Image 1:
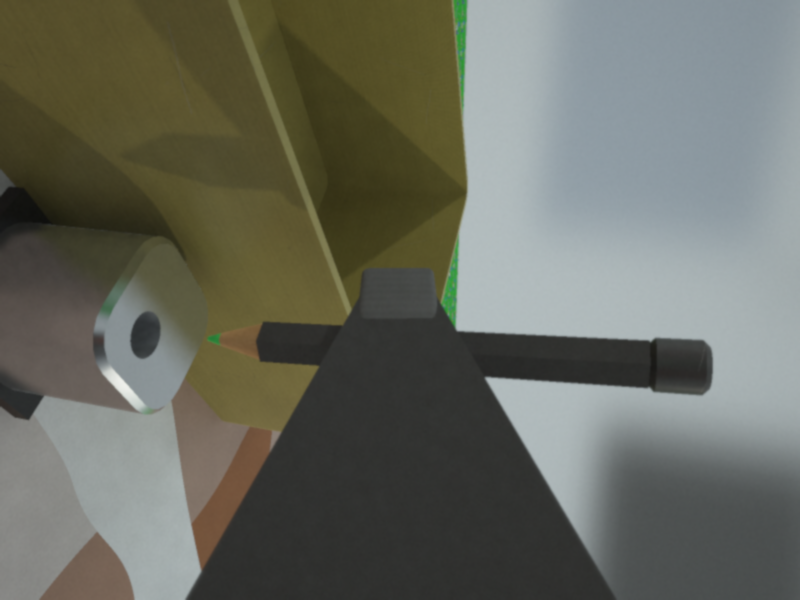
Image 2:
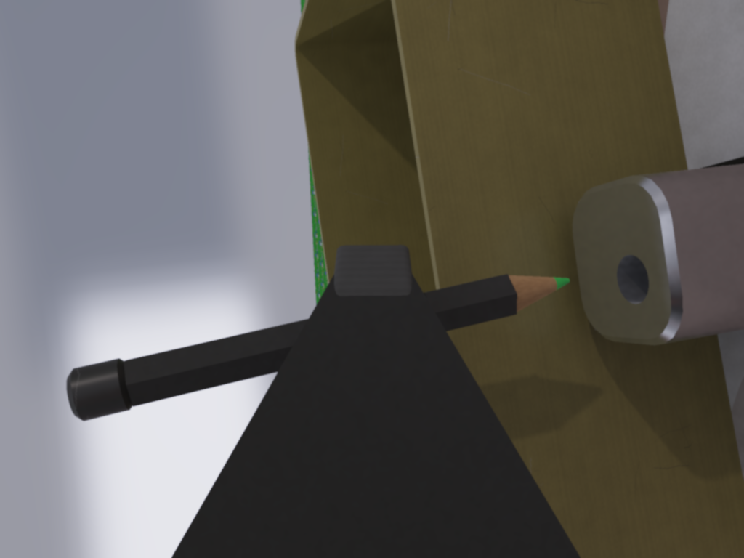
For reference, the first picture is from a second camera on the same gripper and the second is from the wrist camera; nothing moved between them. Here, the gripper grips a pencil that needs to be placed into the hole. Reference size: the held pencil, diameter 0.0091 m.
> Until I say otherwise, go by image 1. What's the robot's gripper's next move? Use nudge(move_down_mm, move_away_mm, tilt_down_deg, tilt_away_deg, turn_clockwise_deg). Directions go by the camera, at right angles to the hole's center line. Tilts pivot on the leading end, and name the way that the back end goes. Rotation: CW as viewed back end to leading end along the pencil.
nudge(1.2, -2.5, 4, 3, 0)
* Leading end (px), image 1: [208, 338]
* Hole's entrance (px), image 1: [146, 335]
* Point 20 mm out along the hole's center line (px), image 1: [233, 348]
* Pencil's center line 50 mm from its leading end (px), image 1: [448, 352]
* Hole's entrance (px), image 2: [632, 279]
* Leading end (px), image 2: [568, 280]
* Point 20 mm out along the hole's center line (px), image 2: [542, 293]
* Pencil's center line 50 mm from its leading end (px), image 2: [323, 337]
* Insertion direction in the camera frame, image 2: [0.96, -0.13, 0.25]
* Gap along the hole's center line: 13 mm
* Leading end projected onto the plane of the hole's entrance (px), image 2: [624, 272]
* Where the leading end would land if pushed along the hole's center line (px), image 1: [154, 330]
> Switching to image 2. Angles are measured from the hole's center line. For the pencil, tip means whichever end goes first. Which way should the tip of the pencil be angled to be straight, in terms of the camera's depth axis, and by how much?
Away from the camera, 2.7°
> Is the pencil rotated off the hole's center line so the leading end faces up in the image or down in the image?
Up
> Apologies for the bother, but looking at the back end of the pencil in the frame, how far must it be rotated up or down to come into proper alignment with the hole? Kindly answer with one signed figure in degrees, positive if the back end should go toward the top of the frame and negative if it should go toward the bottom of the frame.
+4.4°
